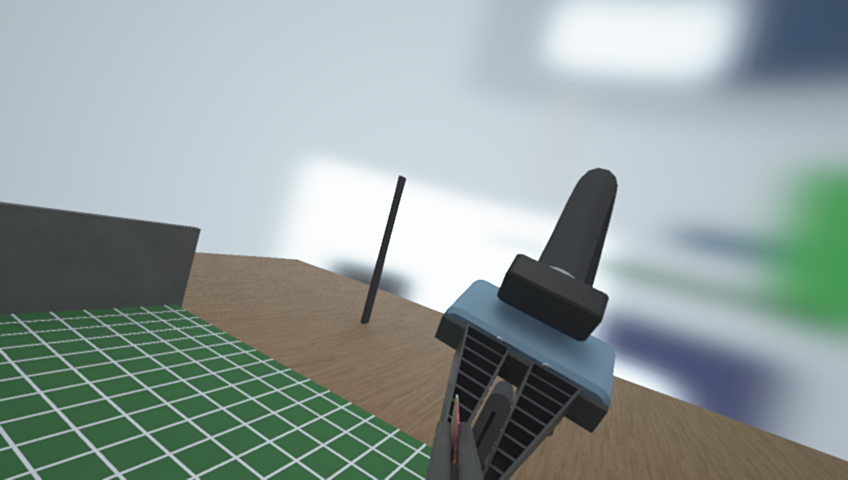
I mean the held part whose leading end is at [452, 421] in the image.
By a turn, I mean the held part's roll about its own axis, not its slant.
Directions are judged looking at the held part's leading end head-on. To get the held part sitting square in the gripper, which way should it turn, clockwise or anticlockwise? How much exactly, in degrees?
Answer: Clockwise, 9 degrees
